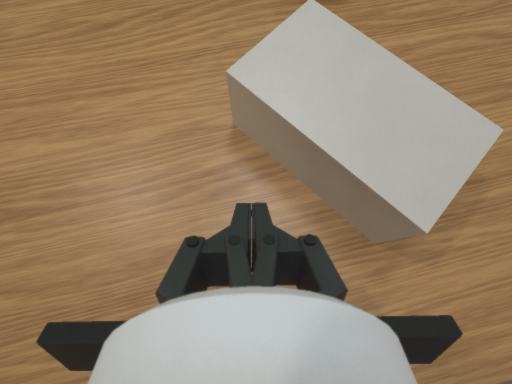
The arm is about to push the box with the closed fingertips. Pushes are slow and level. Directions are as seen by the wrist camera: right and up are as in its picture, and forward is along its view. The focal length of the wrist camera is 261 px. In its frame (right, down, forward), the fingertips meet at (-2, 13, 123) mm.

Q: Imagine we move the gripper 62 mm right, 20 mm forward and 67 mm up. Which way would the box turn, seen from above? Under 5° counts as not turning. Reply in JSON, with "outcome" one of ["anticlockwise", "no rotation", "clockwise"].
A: {"outcome": "no rotation"}
